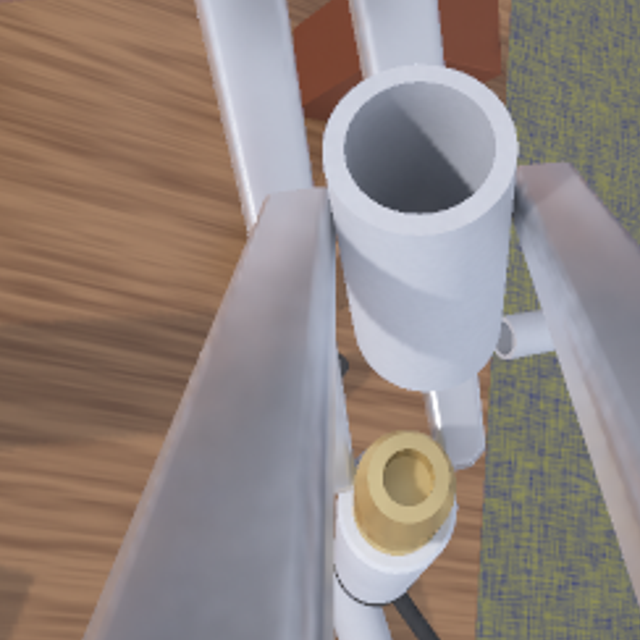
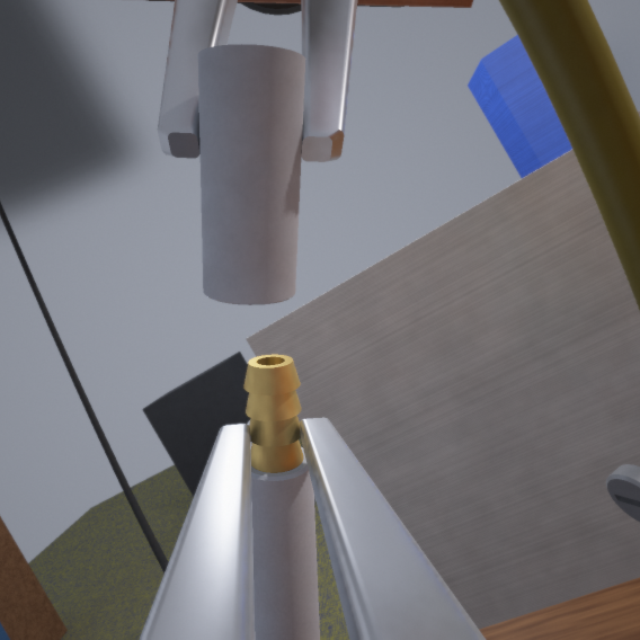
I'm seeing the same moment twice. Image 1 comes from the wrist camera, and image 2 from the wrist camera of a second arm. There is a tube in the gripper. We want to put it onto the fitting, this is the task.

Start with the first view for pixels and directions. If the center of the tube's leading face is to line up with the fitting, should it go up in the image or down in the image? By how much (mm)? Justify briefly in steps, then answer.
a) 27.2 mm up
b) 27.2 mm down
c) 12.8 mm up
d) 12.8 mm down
Leading end at [427, 317], fitting at [408, 477]
Gap along the axis ≈ 16.0 mm
Pushed straight on, it lands at [416, 356]
Its miss has a component of 120.7 px up in the image
Scale that way ≈ 9.42 px/mm
Offset = 120.7 / 9.42 = 12.8 mm
So: d
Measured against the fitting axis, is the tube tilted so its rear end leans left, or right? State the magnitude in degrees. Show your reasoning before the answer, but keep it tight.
Leading end at [427, 317]
30 mm back along its center line: [421, 174]
If it were straight, that would be at [457, 210]
The difference has a component of 35.5 px left
At about 12.28 px/mm, that's 35.5 / 12.28 = 2.9 mm
Its rear end leans asin(2.9 / 30) = 6° that way, so its leading end points right
So: 6° left
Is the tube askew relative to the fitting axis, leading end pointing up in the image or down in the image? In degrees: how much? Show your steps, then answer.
Leading end at [427, 317]
30 mm back along its center line: [421, 174]
If it were straight, that would be at [457, 210]
The difference has a component of 36.6 px up in the image
At about 11.67 px/mm, that's 36.6 / 11.67 = 3.1 mm
Its rear end leans asin(3.1 / 30) = 6° that way, so its leading end points down in the image
So: 6° down
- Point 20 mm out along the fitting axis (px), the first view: [422, 443]
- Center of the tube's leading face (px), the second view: [249, 292]
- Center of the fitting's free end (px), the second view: [270, 360]
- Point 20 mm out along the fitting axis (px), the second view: [264, 261]
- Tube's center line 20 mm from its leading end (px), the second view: [250, 166]
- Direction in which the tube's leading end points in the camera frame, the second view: [-0.03, 0.95, 0.31]
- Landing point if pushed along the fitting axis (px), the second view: [255, 383]
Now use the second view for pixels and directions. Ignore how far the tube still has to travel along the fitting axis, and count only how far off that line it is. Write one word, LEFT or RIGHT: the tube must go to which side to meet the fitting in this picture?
RIGHT
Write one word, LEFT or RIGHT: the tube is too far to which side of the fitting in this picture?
LEFT
